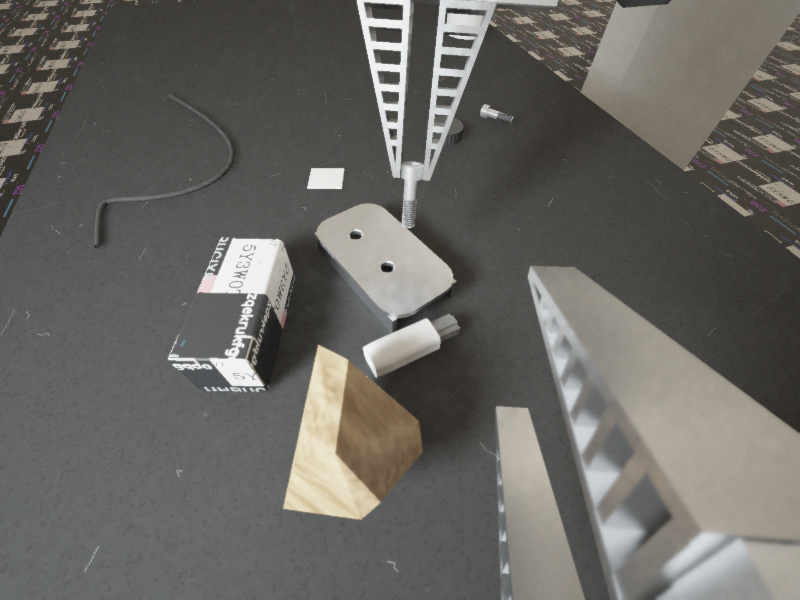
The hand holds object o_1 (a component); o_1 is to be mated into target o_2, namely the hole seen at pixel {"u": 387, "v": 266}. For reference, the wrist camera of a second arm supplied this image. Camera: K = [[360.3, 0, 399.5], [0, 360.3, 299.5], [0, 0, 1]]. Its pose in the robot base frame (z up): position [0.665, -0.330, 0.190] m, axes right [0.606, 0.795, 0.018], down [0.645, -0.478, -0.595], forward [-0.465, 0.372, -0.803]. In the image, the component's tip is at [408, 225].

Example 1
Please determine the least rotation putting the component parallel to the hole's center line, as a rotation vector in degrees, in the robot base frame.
[14, 14, 0]
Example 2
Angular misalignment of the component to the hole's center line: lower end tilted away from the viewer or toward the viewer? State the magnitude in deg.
toward, 20°
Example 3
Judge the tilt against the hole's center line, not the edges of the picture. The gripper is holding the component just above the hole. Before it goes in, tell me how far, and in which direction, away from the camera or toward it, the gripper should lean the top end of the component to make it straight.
20 degrees, toward the camera
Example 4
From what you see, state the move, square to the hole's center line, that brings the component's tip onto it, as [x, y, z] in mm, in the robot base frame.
[-0.6, -15.0, 0.0]
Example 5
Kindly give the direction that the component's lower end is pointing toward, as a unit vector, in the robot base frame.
[0.24, -0.24, -0.94]
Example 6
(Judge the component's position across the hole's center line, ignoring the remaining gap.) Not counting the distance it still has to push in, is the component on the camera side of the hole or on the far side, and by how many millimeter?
On the far side, 9 mm.
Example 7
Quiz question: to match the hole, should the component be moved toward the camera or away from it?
Toward it
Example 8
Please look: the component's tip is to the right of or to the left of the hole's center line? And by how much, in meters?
right, 0.012 m
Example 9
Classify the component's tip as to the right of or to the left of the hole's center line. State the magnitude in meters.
right, 0.012 m
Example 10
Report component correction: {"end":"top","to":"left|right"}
{"end":"top","to":"left"}
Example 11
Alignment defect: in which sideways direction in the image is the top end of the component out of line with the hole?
Right
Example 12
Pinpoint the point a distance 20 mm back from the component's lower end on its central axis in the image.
[410, 191]
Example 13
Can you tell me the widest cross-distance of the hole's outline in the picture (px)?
14 px
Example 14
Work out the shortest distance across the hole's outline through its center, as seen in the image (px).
10 px
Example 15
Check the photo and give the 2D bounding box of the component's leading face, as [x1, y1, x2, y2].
[401, 222, 414, 227]
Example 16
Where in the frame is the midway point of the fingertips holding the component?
[412, 176]
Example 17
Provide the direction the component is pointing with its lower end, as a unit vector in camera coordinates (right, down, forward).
[-0.06, 0.83, 0.55]
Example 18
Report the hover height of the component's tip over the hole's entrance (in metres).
0.027 m
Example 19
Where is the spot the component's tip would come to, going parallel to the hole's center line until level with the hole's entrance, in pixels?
[406, 256]
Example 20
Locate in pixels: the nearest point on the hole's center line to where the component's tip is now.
[386, 235]
